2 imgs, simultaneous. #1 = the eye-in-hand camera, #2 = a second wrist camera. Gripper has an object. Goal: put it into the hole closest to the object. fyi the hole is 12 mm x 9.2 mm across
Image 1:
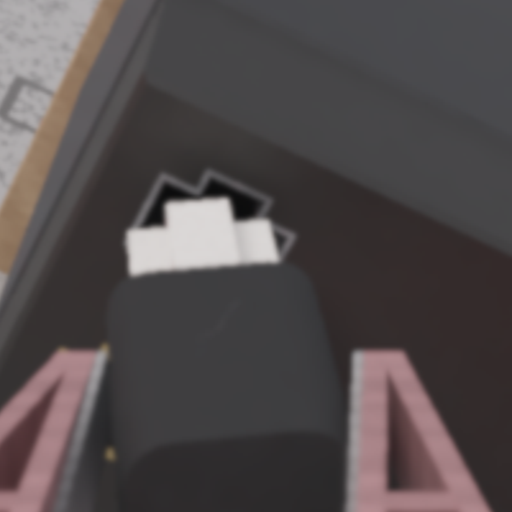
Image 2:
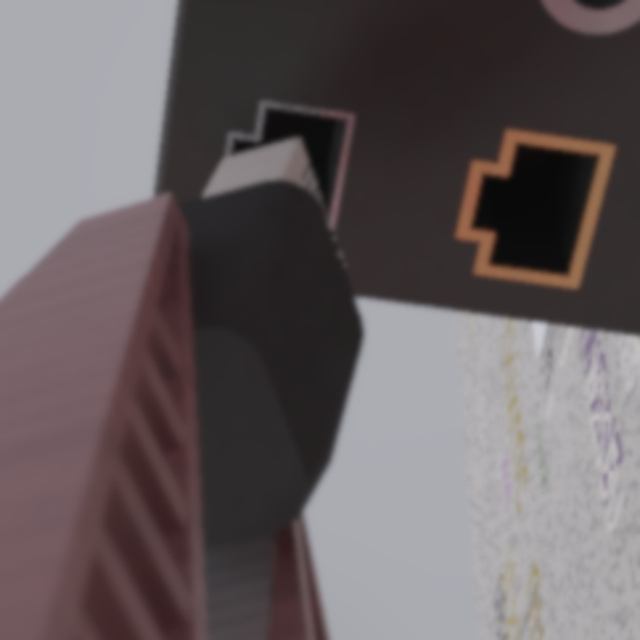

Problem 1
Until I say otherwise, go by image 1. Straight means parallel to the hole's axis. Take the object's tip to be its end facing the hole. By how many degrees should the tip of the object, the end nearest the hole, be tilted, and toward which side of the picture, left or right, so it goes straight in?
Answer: 9° to the right
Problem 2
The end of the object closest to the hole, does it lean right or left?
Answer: It leans left.
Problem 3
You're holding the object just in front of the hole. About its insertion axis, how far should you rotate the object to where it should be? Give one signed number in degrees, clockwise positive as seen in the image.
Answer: +28°
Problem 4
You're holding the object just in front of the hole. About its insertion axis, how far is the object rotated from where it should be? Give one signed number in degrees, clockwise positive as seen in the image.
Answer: -28°
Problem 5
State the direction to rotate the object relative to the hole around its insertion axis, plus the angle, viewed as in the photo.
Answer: clockwise, 28°
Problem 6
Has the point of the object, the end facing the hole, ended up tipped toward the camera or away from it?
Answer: Away from it
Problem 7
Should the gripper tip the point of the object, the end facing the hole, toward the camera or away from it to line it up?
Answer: Toward the camera
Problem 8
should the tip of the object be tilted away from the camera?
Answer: no
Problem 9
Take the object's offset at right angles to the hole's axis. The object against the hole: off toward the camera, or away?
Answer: toward the camera
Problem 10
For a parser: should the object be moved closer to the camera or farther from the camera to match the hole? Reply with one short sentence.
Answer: It should be moved farther from the camera.
